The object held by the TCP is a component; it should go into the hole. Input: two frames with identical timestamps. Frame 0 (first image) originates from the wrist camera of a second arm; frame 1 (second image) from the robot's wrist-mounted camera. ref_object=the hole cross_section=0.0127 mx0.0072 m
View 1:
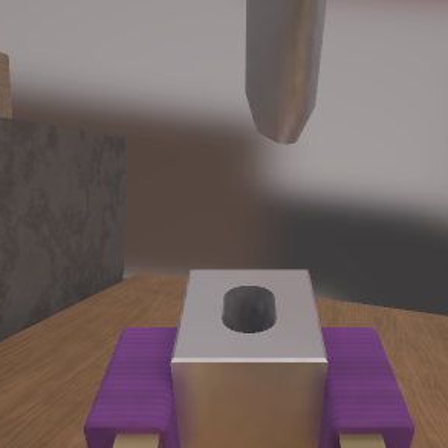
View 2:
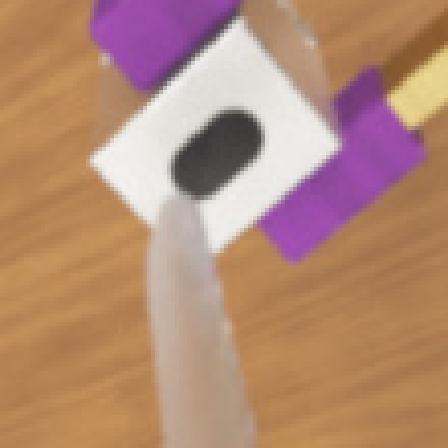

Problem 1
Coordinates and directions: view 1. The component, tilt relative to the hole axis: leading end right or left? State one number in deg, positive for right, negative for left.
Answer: -2
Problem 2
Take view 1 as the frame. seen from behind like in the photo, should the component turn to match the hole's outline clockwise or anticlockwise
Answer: clockwise
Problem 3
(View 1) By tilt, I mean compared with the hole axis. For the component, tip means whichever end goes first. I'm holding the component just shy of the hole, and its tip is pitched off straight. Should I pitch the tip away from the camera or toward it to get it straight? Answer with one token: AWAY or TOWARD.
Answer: TOWARD
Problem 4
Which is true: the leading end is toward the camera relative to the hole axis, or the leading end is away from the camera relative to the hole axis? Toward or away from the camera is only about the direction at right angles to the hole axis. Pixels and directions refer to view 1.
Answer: Away
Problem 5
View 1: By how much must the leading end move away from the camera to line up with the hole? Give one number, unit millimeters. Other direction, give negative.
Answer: -4.4
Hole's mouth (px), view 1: (249, 307)
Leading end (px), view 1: (276, 135)
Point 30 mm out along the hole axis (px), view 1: (249, 46)
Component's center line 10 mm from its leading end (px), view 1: (282, 35)
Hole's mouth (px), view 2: (216, 155)
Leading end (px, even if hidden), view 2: (170, 230)
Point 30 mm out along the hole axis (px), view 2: (223, 262)
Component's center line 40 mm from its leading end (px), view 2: (197, 382)
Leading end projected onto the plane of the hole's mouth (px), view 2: (171, 159)
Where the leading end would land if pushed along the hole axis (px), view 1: (271, 292)
